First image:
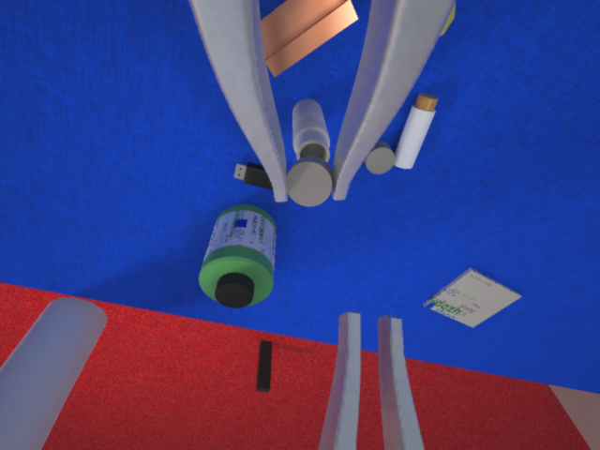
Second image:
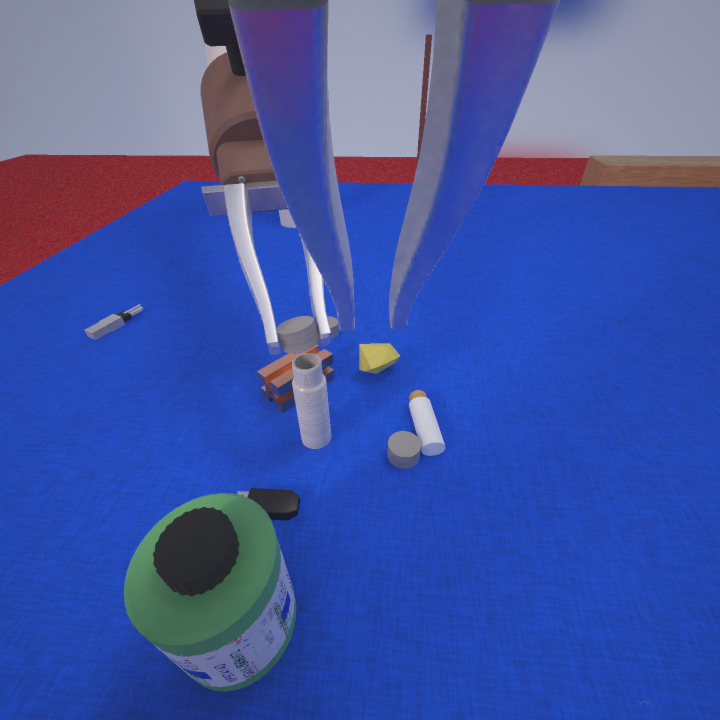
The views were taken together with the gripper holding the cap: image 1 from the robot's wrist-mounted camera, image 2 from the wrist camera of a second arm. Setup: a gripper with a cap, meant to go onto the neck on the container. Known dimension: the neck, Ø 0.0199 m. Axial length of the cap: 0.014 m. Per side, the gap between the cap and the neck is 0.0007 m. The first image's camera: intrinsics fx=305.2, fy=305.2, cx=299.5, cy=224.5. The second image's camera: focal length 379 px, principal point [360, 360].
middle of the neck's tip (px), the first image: [313, 156]
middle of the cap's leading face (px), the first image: [311, 177]
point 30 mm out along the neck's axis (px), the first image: [316, 180]
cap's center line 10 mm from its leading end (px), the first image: [309, 182]
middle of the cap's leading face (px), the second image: [301, 344]
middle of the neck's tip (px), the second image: [306, 361]
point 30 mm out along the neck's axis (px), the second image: [301, 324]
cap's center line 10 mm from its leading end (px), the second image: [296, 330]
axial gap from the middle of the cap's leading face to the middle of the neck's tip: 18 mm
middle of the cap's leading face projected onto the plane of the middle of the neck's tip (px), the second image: [304, 365]
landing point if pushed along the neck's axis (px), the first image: [309, 162]
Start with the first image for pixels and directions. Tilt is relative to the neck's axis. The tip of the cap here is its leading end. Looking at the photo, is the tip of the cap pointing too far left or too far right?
It's pointing too far right.
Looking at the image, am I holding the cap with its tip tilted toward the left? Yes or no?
No
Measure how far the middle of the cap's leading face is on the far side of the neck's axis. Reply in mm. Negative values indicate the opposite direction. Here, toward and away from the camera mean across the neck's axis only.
4
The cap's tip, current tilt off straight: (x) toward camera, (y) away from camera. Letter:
y
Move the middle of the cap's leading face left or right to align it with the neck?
right
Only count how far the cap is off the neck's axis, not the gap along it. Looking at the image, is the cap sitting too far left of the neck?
Yes
